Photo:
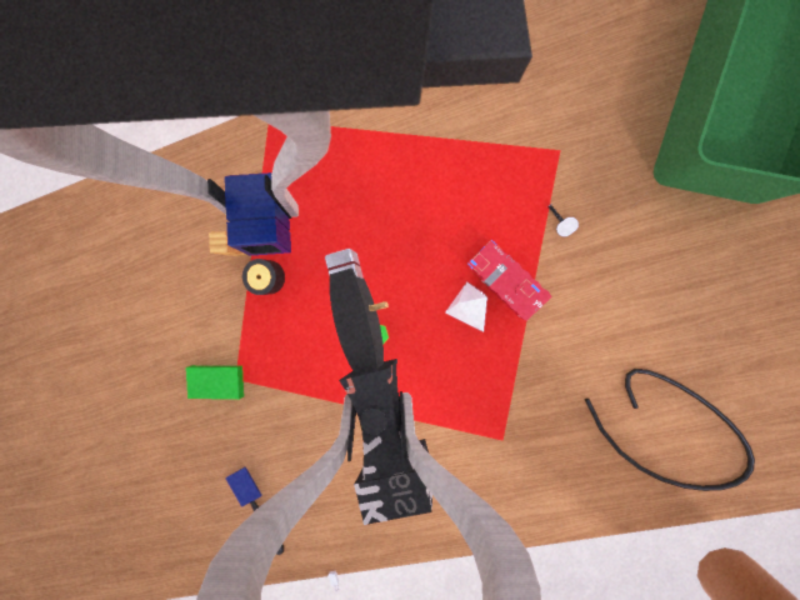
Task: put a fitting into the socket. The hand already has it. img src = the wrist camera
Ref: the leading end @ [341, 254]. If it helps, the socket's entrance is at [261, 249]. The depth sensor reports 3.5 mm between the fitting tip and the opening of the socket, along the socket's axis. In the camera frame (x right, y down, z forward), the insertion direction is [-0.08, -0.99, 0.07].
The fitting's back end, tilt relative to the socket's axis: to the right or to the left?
right
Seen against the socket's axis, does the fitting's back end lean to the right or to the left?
right
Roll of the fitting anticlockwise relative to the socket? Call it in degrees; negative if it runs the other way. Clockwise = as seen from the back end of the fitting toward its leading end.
10
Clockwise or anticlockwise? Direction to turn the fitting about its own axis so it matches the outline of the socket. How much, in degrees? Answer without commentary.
10 degrees clockwise
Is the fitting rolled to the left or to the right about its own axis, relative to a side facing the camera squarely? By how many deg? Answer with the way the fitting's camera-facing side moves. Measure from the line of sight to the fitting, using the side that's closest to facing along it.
15 degrees left
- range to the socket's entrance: 12.2 cm
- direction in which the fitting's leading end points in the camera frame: [-0.25, -0.97, 0.07]
